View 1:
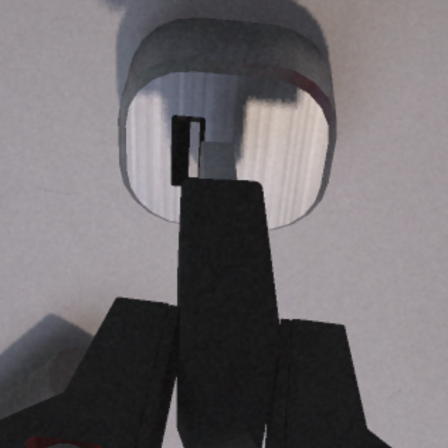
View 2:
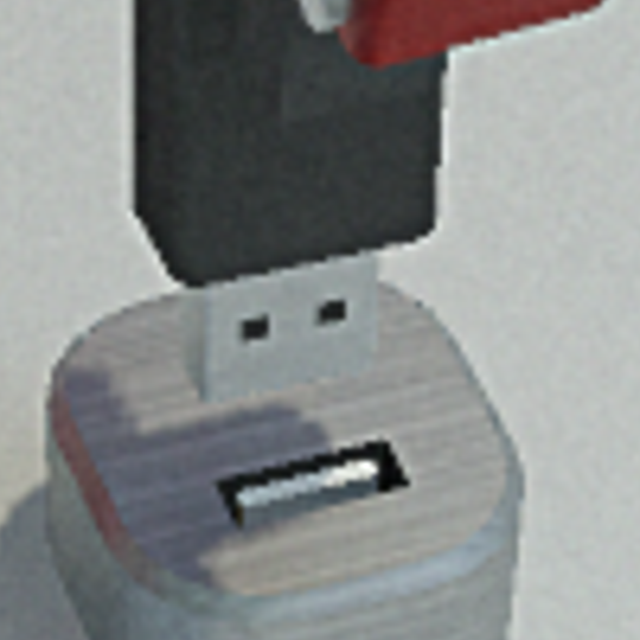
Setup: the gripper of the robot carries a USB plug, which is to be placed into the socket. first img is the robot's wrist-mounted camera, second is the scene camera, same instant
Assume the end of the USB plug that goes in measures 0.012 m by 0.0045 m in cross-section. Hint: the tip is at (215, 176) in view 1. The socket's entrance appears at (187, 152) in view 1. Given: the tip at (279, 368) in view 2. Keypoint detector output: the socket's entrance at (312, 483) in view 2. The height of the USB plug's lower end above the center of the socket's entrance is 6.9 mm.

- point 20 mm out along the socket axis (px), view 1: (175, 239)
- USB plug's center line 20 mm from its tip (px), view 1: (220, 275)
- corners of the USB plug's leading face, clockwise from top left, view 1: (201, 140), (234, 141), (227, 210), (196, 209)
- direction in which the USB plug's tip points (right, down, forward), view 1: [-0.08, -0.70, 0.71]
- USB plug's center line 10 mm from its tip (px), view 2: (282, 247)
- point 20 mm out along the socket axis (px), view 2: (324, 260)
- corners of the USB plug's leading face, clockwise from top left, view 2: (181, 366), (352, 329), (376, 370), (204, 408)
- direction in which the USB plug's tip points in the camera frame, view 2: [0.01, 0.69, 0.72]
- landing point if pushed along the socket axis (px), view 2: (275, 443)
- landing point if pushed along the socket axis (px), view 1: (217, 149)
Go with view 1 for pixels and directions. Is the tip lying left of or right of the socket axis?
right
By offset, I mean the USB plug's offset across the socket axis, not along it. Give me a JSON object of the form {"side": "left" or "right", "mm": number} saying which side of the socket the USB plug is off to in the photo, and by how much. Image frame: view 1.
{"side": "right", "mm": 4.3}
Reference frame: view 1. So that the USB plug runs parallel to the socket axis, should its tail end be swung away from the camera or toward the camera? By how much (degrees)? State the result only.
1° toward
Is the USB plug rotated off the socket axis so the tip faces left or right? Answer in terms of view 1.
left
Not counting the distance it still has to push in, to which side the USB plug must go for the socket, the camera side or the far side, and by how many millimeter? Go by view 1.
To the far side, 1.2 mm.
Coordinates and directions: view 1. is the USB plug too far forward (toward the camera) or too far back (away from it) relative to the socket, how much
too far forward, 1.2 mm
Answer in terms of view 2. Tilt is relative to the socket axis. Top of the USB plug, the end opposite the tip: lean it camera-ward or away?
Camera-ward
